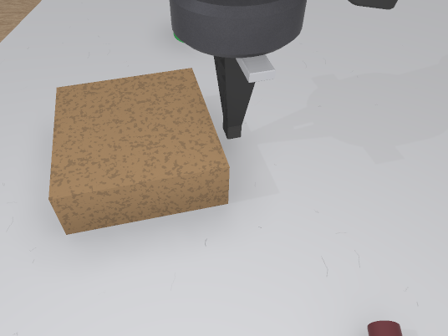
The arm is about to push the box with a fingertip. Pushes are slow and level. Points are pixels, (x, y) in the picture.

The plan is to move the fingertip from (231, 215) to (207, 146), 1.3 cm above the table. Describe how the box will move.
It slides, and turns counterclockwise by about 30° (seen from above).
